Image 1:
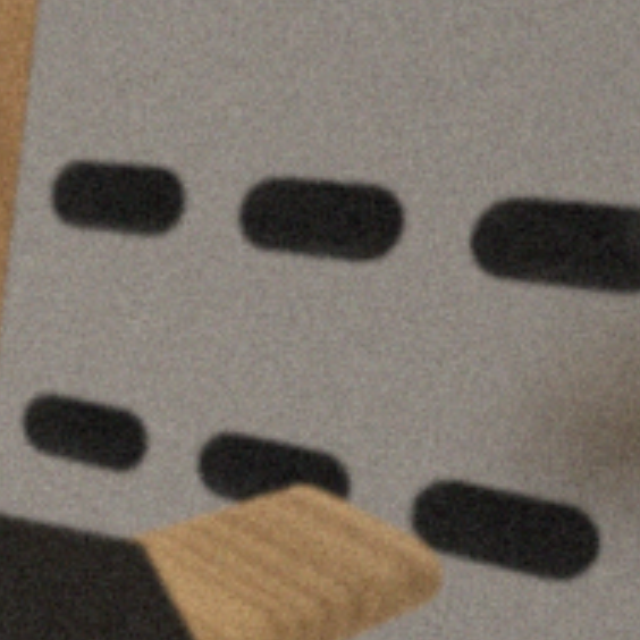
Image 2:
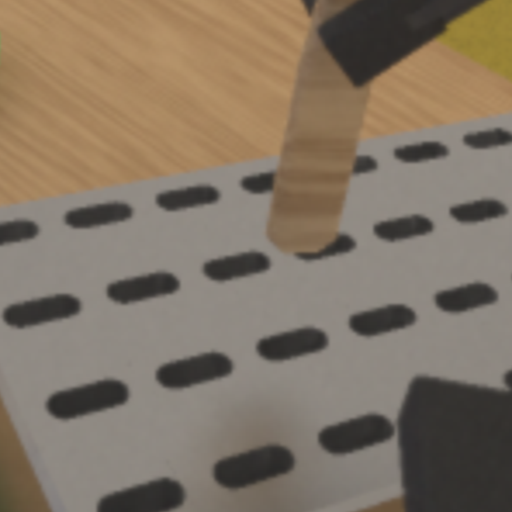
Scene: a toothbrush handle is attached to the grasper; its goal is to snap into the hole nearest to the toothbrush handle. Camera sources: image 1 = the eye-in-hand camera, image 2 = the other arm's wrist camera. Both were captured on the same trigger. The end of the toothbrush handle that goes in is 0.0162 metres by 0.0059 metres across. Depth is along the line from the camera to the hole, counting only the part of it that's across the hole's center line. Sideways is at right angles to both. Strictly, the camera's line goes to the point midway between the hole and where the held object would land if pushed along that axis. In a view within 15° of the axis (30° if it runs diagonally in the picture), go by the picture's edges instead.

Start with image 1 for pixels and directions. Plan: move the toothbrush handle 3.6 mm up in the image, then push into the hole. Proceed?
Not yet. That move goes the wrong way. Twist the toothbrush handle 14.9° counterclockwise, as seen from its tail end. Move the toothbrush handle 3.6 mm down in the image. Then guide it straight in.
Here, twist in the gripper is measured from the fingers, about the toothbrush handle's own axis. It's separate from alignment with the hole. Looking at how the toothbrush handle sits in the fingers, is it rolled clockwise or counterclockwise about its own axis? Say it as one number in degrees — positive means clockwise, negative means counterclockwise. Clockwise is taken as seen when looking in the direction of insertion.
0.0
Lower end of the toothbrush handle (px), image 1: (374, 538)
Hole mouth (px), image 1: (501, 529)
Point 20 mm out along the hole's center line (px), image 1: (418, 563)
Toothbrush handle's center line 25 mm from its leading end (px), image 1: (237, 589)
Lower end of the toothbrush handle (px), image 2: (298, 247)
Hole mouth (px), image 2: (292, 344)
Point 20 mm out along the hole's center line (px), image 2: (307, 278)
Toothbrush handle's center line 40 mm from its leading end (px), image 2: (330, 95)
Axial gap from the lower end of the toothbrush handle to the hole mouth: 26.5 mm
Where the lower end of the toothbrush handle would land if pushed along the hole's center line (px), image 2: (279, 336)
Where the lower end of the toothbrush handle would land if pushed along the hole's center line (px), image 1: (490, 495)
